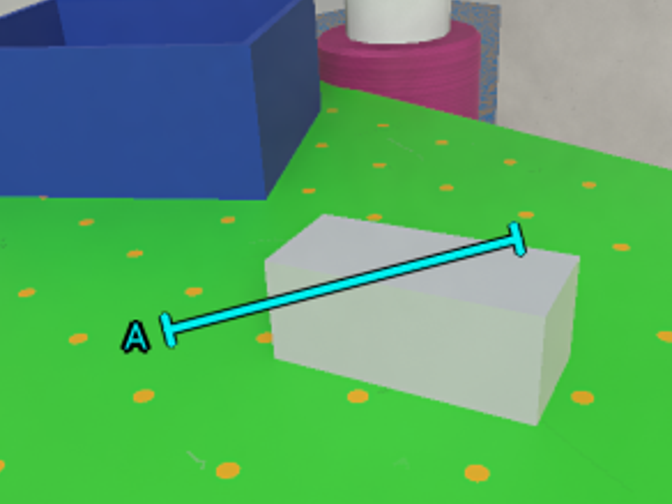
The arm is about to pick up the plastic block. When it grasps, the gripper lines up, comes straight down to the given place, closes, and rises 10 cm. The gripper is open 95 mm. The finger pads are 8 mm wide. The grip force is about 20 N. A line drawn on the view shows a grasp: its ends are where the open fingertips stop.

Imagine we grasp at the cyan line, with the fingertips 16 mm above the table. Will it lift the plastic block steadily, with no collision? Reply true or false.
true
